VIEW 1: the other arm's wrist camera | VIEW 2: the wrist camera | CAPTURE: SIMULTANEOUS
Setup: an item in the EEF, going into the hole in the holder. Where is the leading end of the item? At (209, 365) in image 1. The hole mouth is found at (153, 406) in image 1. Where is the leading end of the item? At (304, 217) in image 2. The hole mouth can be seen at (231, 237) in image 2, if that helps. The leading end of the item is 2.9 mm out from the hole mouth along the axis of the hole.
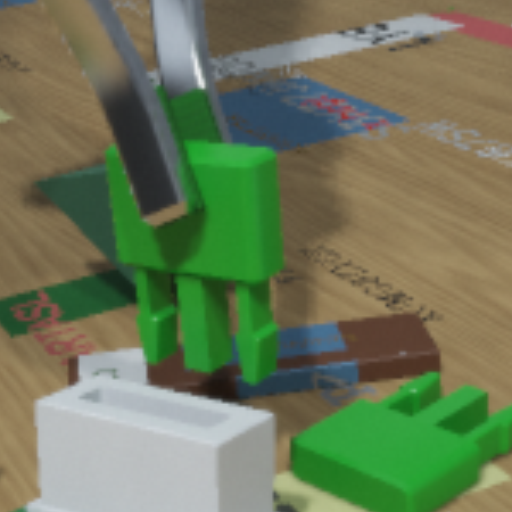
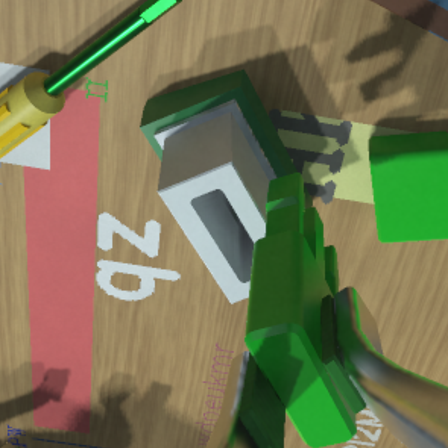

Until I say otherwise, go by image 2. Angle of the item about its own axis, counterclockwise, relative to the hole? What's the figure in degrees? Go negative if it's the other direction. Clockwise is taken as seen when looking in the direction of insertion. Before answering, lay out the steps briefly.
Across its leading end, its midline runs from (288, 222) to (319, 213)
Matched to the hole, that would run from (289, 222) to (319, 213)
So it's rolled about 2° clockwise
=> -2
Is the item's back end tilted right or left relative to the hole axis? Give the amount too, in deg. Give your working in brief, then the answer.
Leading end at (304, 217)
30 mm back along its center line: (303, 330)
If it were straight, that would be at (322, 326)
The difference has a component of 18.6 px left
At about 5.15 px/mm, that's 18.6 / 5.15 = 3.6 mm
Its back end leans asin(3.6 / 30) = 7° that way, so its leading end points right
=> left, 7 degrees
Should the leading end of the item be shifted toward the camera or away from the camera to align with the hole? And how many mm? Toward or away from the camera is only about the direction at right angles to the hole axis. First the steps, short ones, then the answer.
Image 2: leading end at (304, 217), hole at (231, 237)
Image 1: leading end at (209, 365), hole at (153, 406)
Let g be the gap along the axis, d the offset away from image 2's camera, and s the offset to the right in image 2
s ≈ 17.6 mm
In image 2 it looks -3.5 mm out along the axis: 0.69 g + 0.72 d - 0.06 s = -3.5
In image 1 it looks 7.7 mm out along the axis: 0.94 g - 0.28 d + 0.19 s = 7.7
Solving: g = 2.8 mm, d = -6.1 mm
=> away, 6.1 mm
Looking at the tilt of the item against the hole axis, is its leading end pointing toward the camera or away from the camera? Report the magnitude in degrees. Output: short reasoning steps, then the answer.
Leading end at (304, 217)
30 mm back along its center line: (303, 330)
If it were straight, that would be at (322, 326)
The difference has a component of 2.0 px away from the camera
At about 3.62 px/mm, that's 2.0 / 3.62 = 0.6 mm
Its back end leans asin(0.6 / 30) = 1° that way, so its leading end points toward the camera
=> toward, 1 degree
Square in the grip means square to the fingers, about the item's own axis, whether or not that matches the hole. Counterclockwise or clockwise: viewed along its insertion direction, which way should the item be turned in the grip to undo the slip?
It should be turned counterclockwise in the grip.
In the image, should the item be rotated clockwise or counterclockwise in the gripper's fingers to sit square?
counterclockwise
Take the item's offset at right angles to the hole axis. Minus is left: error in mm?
17.6 mm
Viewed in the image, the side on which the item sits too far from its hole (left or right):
Right
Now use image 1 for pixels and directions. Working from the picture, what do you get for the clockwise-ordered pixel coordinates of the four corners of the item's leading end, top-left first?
(143, 361), (167, 348), (277, 369), (255, 384)
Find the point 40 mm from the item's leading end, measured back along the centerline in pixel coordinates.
(189, 162)
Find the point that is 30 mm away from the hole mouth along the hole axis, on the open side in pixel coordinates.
(150, 246)
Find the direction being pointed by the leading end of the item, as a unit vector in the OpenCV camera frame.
[0.08, 0.89, 0.44]
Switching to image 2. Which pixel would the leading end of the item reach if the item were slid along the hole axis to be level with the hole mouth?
(302, 209)
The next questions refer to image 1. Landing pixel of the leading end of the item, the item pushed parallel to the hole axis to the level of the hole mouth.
(209, 379)
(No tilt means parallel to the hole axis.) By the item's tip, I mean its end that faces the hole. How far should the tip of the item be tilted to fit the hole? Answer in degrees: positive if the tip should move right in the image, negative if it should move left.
-5°
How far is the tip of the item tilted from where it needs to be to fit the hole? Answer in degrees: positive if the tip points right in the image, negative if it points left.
+5°
